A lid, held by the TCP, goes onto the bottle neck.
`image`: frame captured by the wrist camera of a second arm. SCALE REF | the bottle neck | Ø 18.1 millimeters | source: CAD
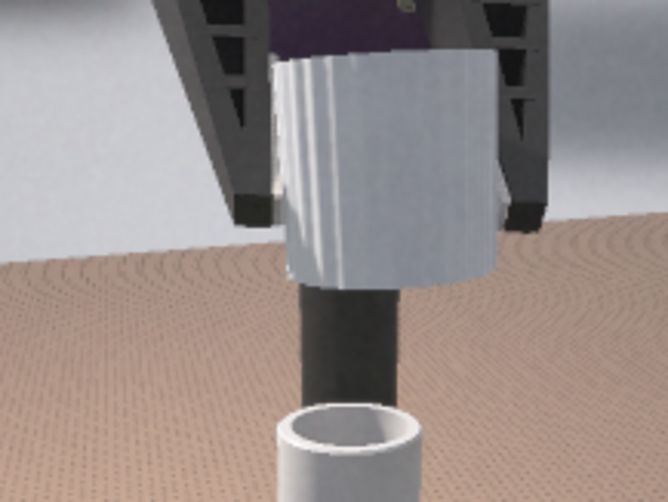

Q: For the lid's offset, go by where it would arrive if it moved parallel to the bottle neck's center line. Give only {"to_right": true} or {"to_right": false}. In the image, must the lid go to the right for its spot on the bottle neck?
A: {"to_right": false}

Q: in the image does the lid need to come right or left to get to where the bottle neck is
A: left

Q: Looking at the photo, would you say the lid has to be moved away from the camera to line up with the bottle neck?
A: No

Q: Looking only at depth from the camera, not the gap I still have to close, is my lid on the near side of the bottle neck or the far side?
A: It's on the far side.

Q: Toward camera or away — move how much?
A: 5.8 mm toward the camera.

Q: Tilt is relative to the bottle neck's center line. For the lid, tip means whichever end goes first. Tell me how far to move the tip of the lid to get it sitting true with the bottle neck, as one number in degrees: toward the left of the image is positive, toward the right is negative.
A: 3°
